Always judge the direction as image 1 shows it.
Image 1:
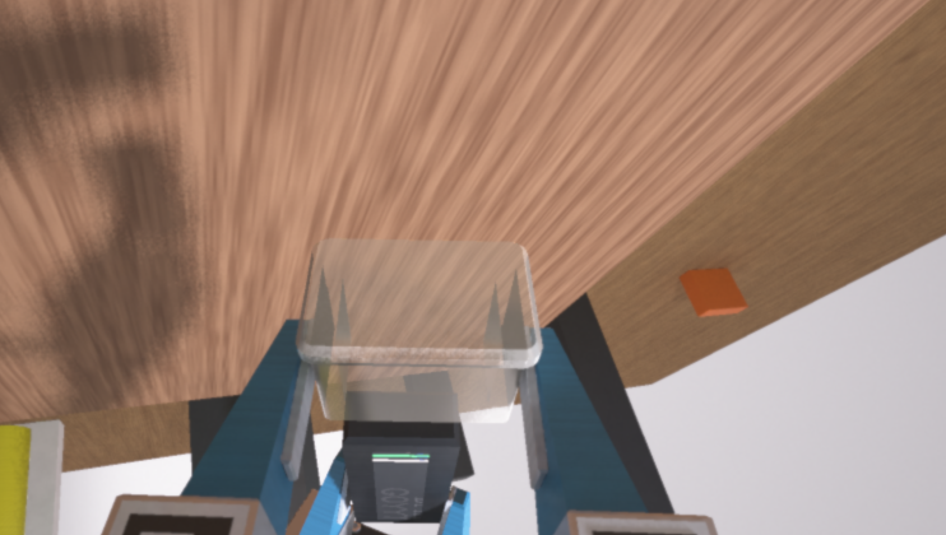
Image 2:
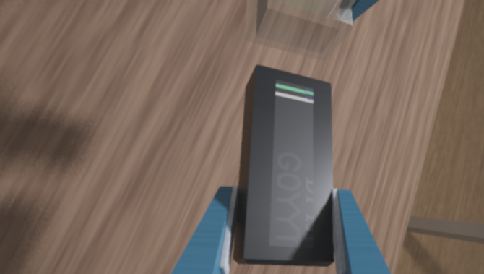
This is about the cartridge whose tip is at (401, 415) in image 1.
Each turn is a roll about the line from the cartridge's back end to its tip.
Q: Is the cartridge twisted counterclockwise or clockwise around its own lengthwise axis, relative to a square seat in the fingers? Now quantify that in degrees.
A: 20.5° counterclockwise
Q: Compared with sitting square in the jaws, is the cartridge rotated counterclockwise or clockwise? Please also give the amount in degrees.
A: 20.5° counterclockwise
